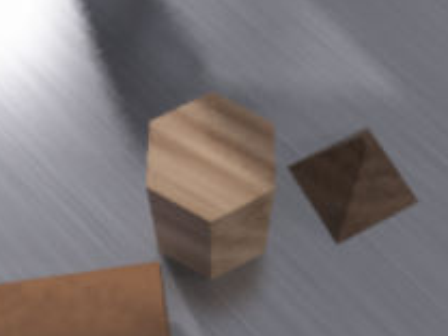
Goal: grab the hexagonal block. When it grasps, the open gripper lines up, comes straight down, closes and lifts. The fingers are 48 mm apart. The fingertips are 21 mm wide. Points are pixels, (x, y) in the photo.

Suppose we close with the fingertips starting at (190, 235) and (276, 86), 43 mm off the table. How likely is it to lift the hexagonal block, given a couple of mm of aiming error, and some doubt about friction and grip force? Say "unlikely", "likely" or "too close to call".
too close to call
